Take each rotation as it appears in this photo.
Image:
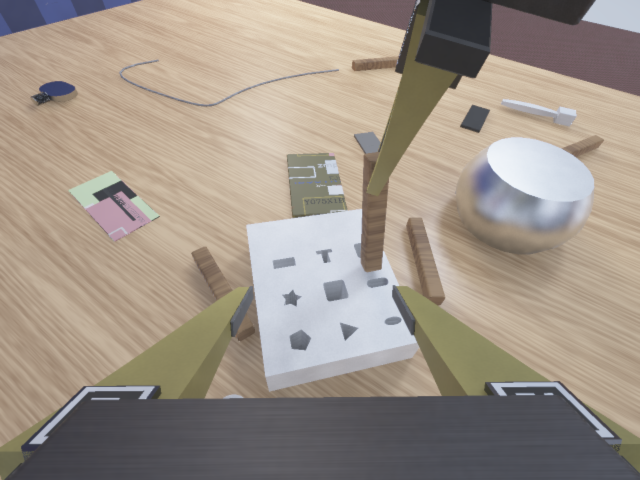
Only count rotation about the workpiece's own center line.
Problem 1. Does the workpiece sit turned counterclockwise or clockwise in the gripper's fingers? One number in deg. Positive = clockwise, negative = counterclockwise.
-31

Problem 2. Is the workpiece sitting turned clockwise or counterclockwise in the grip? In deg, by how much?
31 deg counterclockwise
